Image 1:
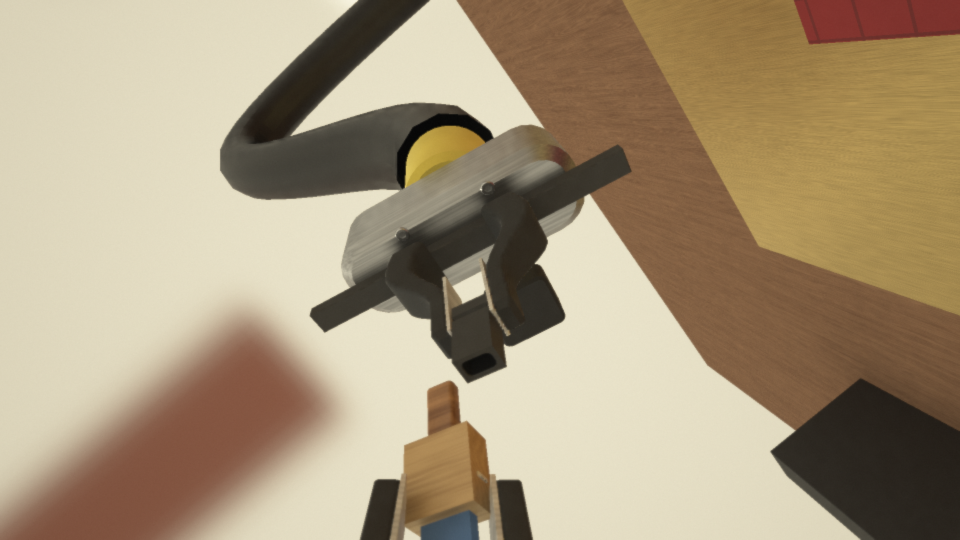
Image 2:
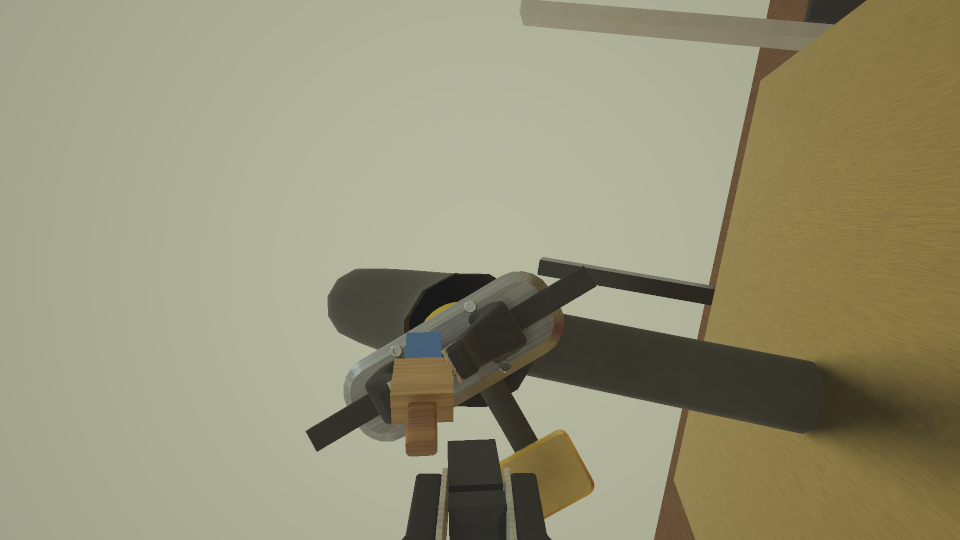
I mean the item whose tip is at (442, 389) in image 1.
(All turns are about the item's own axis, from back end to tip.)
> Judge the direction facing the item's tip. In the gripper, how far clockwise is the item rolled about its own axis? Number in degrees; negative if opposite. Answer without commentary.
31

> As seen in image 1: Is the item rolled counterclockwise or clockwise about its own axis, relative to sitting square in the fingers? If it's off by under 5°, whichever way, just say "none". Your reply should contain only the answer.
counterclockwise

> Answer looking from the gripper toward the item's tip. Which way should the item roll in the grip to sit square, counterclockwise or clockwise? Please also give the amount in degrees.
clockwise, 31°

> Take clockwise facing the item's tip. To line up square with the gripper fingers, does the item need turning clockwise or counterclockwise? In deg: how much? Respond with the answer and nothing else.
counterclockwise, 31°
